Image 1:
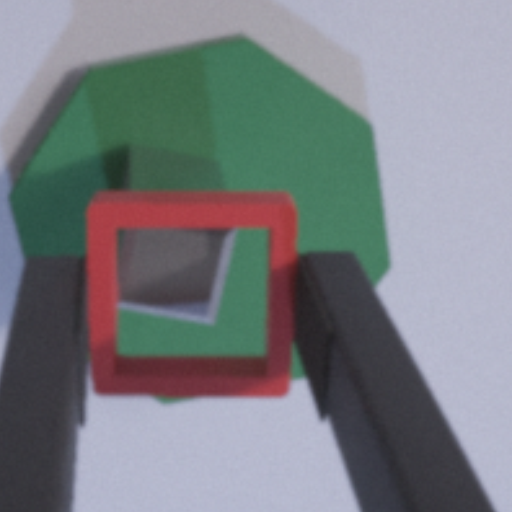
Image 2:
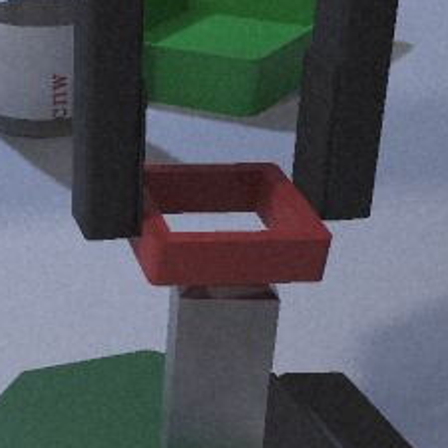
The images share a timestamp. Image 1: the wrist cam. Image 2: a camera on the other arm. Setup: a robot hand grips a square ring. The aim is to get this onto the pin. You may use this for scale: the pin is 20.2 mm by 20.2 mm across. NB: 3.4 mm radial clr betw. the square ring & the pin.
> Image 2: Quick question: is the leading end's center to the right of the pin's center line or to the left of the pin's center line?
Left
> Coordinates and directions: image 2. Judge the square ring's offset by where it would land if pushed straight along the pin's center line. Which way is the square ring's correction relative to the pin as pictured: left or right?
Right
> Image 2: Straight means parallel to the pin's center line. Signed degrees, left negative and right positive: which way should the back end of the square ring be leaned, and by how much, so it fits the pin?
-4°
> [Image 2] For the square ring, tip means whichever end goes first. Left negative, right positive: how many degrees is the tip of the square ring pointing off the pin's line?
-4°
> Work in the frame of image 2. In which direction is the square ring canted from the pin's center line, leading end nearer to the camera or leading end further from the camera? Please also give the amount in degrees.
Further, 3°
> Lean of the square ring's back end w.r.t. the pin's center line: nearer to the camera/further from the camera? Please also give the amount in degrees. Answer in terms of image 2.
Nearer, 3°
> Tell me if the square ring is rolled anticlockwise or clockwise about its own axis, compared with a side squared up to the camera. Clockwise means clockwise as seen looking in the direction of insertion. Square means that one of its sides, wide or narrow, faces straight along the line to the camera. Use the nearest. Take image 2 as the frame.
Anticlockwise
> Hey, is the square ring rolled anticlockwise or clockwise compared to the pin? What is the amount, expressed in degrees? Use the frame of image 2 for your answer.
Anticlockwise, 12°
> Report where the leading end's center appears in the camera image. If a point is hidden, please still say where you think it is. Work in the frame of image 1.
(191, 286)
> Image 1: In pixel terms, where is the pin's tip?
(173, 270)
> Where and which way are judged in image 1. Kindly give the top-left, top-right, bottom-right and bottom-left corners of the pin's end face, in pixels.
(138, 222), (225, 237), (206, 317), (122, 302)
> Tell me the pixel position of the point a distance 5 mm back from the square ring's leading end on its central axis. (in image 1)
(191, 294)
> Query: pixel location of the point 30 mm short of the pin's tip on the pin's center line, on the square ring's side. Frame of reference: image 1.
(179, 339)
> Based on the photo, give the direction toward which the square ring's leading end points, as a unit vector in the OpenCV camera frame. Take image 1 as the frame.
[0.07, -0.27, 0.96]
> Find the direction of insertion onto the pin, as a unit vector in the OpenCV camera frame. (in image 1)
[0.02, -0.33, 0.94]
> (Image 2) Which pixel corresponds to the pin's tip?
(225, 269)
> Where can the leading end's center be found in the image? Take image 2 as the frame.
(212, 242)
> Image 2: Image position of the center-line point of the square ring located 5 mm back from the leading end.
(215, 221)
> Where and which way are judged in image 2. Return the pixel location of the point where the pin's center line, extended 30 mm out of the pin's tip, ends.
(238, 132)
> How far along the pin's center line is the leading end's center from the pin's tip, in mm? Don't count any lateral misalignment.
6 mm
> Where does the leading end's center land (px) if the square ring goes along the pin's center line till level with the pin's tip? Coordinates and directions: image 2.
(209, 269)
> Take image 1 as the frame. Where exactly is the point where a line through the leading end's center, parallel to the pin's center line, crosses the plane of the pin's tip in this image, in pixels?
(190, 273)
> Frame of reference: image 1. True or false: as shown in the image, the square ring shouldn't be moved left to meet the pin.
False
